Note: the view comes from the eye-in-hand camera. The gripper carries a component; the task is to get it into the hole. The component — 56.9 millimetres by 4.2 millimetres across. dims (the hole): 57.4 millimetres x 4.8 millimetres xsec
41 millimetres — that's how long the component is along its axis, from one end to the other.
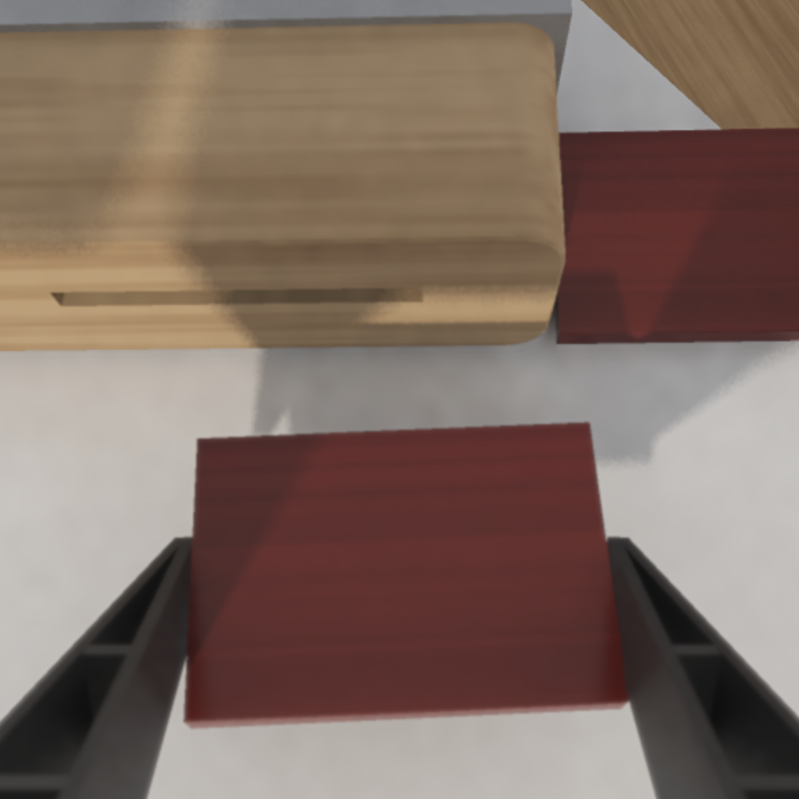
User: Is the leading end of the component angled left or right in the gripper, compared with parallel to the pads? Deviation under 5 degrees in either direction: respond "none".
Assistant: none
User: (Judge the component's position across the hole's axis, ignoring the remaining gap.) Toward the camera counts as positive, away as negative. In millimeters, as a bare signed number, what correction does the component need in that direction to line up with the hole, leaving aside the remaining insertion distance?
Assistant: -4
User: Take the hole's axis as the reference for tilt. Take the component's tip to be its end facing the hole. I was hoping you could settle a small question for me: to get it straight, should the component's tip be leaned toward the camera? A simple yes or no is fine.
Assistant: Yes
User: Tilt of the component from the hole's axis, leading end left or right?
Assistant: left
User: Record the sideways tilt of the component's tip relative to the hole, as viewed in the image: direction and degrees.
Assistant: Left, 2°
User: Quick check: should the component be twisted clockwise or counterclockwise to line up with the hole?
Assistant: counterclockwise
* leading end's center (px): (394, 436)
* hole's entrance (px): (238, 297)
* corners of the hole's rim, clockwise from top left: (49, 292), (422, 287), (423, 302), (60, 306)
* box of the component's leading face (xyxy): [197, 421, 589, 450]
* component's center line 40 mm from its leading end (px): (406, 711)
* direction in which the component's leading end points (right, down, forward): [-0.04, -0.91, 0.41]
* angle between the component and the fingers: 39 degrees
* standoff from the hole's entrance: 23 mm
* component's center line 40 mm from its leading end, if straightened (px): (393, 716)
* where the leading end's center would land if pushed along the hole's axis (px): (394, 291)
